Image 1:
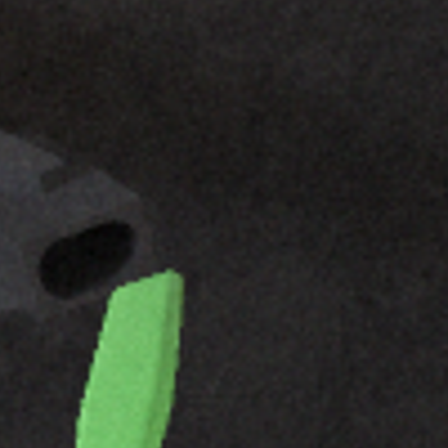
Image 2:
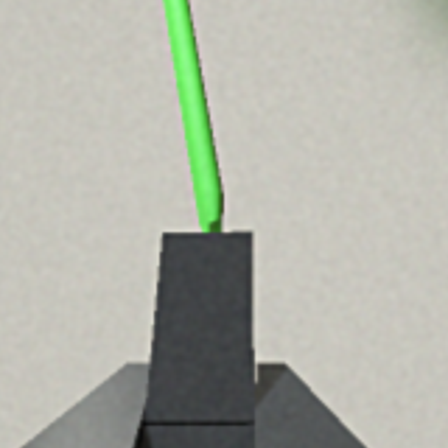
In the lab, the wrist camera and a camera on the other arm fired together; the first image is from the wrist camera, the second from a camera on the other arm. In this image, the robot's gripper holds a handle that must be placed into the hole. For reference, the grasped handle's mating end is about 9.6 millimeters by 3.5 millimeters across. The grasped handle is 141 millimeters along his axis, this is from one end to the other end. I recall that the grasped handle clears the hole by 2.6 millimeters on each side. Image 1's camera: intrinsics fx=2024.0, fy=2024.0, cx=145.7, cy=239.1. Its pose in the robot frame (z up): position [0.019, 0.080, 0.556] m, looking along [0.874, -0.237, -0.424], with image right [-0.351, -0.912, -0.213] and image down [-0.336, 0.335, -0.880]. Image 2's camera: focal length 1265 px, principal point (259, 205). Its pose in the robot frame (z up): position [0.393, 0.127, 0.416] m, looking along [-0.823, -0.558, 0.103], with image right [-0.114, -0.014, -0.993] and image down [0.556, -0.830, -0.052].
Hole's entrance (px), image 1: (90, 260)
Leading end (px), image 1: (149, 286)
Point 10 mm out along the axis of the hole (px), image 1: (113, 278)
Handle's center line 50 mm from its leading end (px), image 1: (129, 388)
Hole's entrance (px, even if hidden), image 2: (209, 284)
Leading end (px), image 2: (215, 231)
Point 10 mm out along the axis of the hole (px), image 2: (210, 241)
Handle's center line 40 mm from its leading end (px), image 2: (181, 37)
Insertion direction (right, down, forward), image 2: [0.01, 0.56, -0.83]
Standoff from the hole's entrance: 16 mm
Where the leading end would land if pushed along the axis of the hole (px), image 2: (212, 300)
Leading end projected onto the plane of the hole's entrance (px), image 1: (109, 256)
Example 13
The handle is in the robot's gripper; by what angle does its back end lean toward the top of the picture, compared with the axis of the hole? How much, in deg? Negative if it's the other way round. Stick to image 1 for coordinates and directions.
+3
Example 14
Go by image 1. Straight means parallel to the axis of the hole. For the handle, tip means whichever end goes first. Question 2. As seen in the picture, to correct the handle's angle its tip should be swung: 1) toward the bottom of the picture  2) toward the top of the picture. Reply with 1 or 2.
2
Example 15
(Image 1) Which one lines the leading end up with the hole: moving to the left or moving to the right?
Left
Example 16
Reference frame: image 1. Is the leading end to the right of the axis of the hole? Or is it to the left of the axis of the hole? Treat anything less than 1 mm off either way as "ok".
Right
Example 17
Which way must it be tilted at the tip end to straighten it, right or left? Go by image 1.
left
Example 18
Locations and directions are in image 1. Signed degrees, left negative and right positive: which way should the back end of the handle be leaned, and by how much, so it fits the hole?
+21°
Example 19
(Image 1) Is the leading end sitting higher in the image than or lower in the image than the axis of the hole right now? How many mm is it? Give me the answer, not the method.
0 mm
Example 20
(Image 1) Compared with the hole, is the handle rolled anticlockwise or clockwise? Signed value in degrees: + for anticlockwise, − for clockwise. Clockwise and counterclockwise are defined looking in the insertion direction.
+2
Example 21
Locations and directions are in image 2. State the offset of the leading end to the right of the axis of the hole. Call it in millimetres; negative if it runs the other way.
+1
